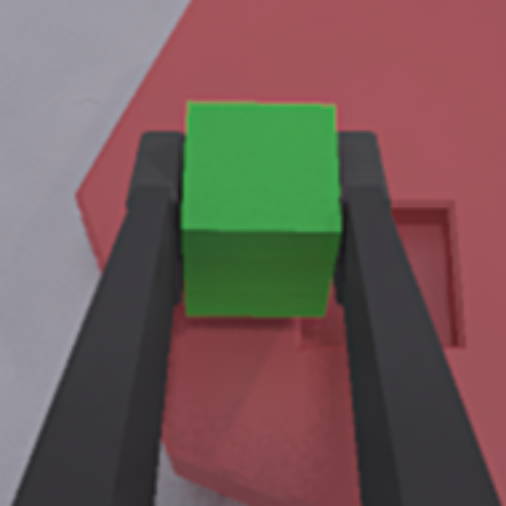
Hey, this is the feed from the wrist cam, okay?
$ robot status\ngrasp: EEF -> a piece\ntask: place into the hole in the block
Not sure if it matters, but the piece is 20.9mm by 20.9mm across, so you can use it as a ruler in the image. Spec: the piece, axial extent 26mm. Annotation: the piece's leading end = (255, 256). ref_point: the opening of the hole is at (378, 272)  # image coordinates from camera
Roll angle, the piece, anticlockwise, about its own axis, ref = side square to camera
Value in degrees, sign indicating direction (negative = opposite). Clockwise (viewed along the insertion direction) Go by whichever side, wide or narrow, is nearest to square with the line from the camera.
3
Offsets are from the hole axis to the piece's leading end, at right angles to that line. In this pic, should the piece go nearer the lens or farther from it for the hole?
Farther
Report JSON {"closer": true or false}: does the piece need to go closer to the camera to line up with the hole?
{"closer": false}
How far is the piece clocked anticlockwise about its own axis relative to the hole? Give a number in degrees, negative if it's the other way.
1
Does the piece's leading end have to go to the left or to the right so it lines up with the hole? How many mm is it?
right, 19.8 mm
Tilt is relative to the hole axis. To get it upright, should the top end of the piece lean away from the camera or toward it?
toward
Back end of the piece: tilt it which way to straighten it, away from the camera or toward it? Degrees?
Toward the camera, 3°
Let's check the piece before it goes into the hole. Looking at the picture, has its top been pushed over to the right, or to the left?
Right
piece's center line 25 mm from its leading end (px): (261, 167)
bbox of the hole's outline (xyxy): [300, 204, 459, 343]
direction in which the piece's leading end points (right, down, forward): [-0.04, 0.59, 0.80]
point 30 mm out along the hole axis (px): (397, 180)
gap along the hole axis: 9.0 mm
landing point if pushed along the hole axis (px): (256, 280)
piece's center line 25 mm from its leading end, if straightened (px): (254, 175)
